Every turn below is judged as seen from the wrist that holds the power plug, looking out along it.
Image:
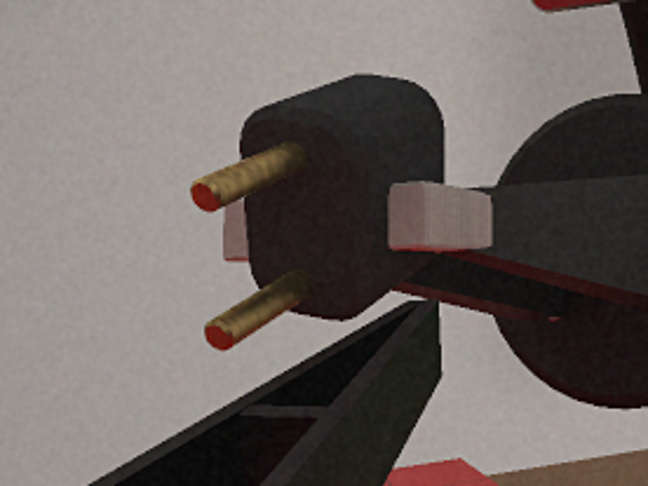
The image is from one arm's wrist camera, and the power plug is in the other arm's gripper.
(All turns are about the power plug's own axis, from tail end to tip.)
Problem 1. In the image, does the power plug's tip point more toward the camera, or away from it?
Toward

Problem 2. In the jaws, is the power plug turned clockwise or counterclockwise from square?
Counterclockwise
